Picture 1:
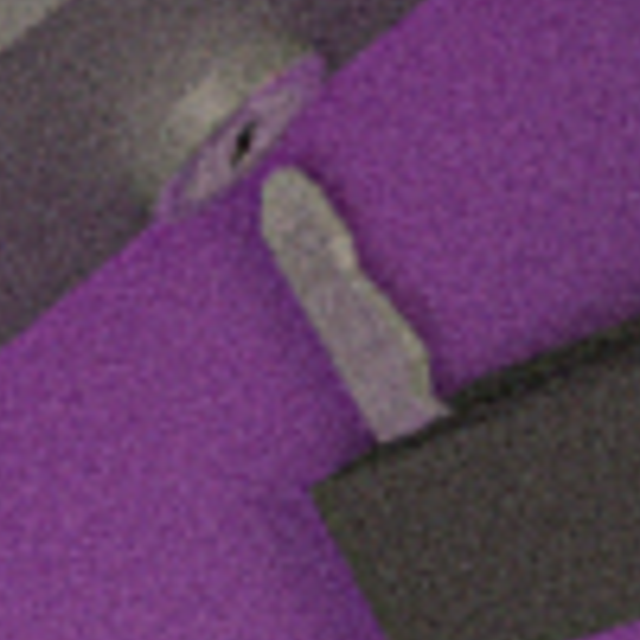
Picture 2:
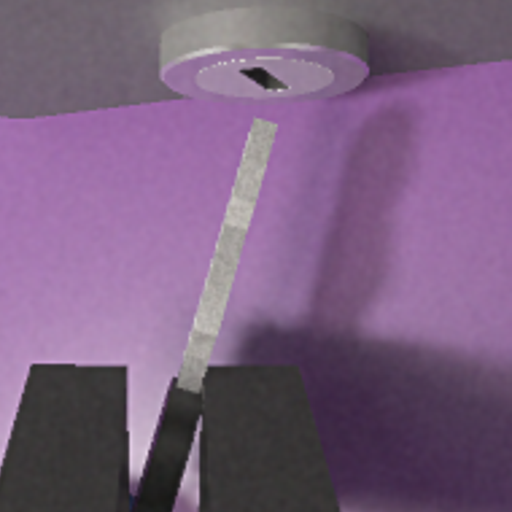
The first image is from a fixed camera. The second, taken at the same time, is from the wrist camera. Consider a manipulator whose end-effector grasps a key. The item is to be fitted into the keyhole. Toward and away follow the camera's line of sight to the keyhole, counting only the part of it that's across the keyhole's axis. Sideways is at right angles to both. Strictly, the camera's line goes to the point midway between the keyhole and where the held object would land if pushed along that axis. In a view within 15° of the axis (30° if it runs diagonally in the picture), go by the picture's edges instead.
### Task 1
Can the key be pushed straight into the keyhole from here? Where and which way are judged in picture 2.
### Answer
Not yet. Tilt the key's rear end 17 degrees right and 6 degrees to the near side, pivoting on its leading end. Roll it 26 degrees counterclockwise, as seen from its rear end. Then guide it straight in.
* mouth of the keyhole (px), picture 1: (242, 143)
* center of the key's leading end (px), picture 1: (278, 177)
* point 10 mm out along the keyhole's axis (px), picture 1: (320, 217)
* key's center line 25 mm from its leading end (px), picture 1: (409, 407)
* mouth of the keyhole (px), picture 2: (264, 79)
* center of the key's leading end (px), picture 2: (265, 122)
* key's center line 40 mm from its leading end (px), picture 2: (155, 492)
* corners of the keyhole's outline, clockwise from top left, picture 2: (236, 69), (260, 66), (290, 88), (268, 90)
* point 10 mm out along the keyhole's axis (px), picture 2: (266, 173)
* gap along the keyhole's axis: 4.7 mm
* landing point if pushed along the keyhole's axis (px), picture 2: (264, 79)
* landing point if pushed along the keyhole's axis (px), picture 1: (242, 143)
